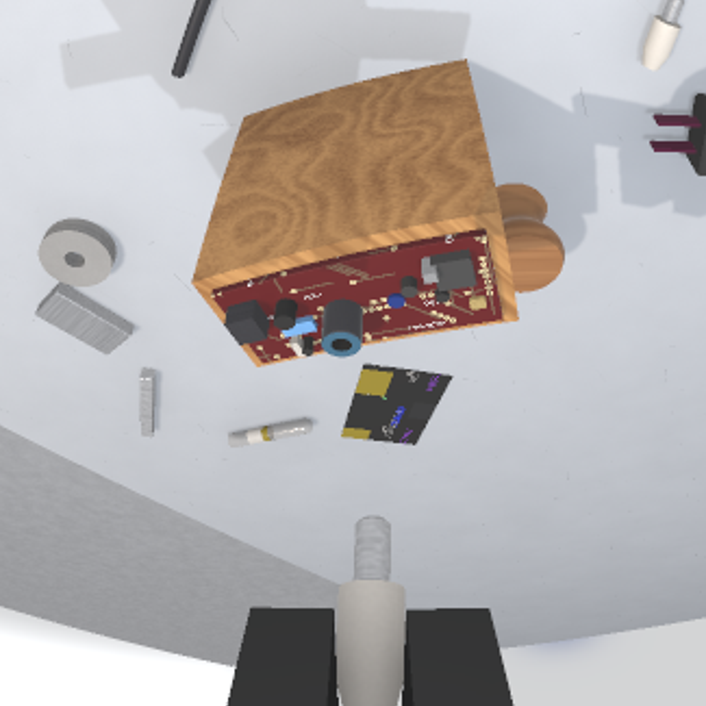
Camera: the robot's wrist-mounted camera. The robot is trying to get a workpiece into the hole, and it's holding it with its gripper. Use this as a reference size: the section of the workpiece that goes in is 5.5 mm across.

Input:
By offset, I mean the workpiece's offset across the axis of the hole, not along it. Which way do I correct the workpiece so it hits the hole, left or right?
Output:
left
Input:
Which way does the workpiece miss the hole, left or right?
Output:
right
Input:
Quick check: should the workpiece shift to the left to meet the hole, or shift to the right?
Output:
It should shift to the left.
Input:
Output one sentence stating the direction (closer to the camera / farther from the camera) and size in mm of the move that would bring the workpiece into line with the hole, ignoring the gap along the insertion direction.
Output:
Move it 43.4 mm farther from the camera.
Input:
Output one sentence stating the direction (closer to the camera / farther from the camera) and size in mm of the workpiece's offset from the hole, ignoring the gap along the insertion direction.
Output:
The workpiece is 43.4 mm closer to the camera.
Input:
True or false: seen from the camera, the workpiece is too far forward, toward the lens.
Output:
True
